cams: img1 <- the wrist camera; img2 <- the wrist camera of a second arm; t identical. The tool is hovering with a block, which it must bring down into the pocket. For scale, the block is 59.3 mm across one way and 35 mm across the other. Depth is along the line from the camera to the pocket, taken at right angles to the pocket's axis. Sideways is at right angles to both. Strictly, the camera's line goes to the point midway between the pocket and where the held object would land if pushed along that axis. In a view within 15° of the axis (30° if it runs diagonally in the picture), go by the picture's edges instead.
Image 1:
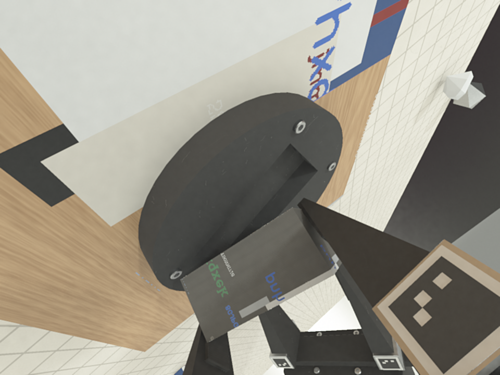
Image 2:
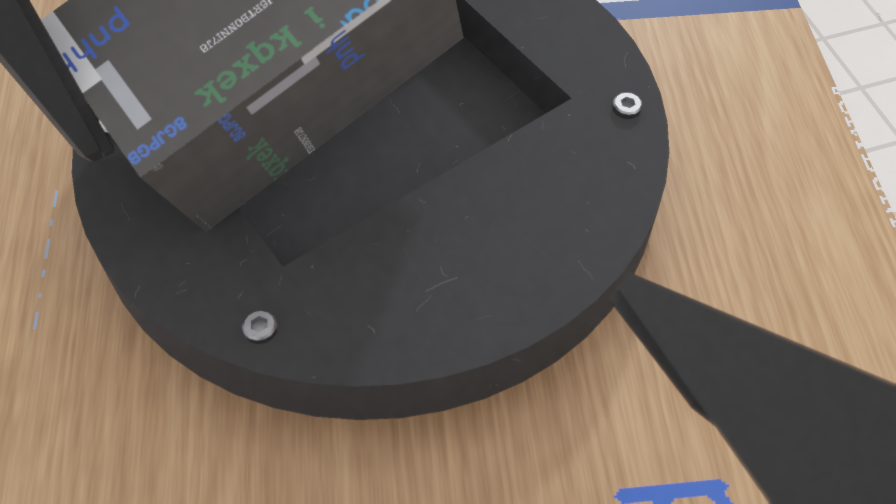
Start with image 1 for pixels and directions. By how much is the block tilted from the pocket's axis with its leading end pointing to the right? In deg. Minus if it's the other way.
+13

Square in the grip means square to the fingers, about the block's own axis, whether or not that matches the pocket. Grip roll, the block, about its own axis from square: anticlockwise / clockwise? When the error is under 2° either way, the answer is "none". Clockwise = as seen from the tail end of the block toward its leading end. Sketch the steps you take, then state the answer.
Across its leading end, its midline runs from (202, 272) to (302, 209)
Square in the fingers, that would run from (201, 272) to (302, 209)
So it's rolled about 1° anticlockwise
Final answer: none

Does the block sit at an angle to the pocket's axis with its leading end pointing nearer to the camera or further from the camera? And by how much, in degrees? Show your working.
If it were straight, the block would be seen about 68° from end-on
It's seen about 82° from end-on
Its tail end leans 82 - 68 = 14° further from the camera, so its leading end points nearer to the camera
Final answer: 14° nearer

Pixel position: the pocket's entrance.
(261, 210)

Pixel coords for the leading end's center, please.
(249, 242)

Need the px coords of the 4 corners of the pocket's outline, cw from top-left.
(290, 143), (318, 170), (241, 257), (194, 257)

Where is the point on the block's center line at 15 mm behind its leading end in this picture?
(265, 272)

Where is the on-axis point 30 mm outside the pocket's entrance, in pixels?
(303, 253)

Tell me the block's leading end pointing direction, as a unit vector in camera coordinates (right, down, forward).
[-0.48, -0.83, 0.30]

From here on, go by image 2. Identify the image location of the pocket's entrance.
(372, 108)

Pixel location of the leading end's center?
(284, 69)

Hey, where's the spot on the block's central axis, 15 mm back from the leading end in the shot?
(259, 28)

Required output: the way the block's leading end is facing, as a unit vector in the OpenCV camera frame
[0.12, 0.29, 0.95]

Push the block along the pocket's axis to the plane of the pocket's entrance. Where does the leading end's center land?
(291, 107)

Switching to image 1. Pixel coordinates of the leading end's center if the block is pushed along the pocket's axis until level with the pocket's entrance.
(235, 226)
